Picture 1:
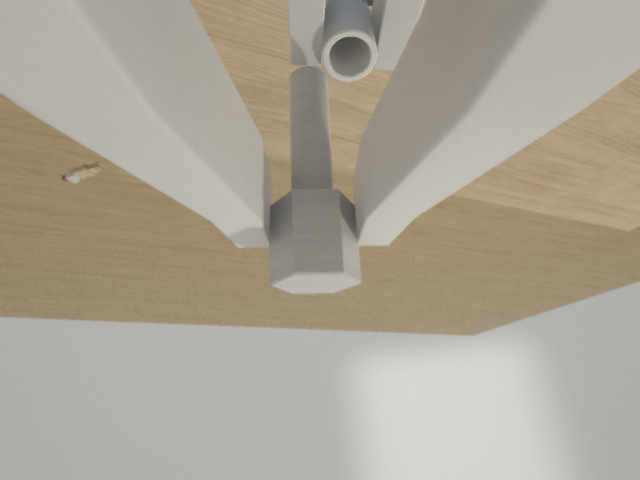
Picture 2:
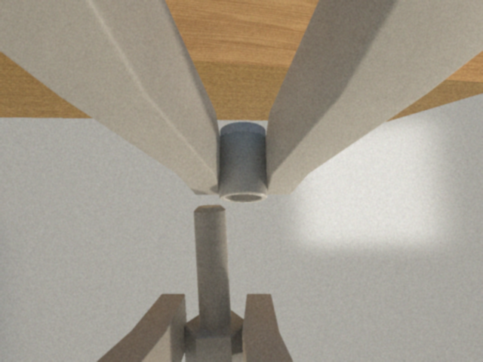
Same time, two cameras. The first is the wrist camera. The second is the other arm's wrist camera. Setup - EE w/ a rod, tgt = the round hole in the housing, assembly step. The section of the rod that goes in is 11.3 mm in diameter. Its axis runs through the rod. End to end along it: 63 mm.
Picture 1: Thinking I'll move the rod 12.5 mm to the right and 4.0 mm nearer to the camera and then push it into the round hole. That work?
No. Tilt the rod's rear end 18 deg nearer to the camera, pivoting on its tip. Then make that move, and push it straight in.
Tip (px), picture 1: (307, 75)
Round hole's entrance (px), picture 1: (349, 57)
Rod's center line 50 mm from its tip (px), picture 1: (313, 234)
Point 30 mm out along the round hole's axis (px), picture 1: (357, 122)
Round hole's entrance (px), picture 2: (243, 198)
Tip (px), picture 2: (209, 206)
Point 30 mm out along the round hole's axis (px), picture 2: (243, 292)
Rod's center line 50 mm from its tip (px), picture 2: (216, 345)
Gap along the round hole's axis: 1.4 mm
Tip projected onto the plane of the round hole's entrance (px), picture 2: (209, 202)
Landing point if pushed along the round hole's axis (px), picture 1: (307, 73)

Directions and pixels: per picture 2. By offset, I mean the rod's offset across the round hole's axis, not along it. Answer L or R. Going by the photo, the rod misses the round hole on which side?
L
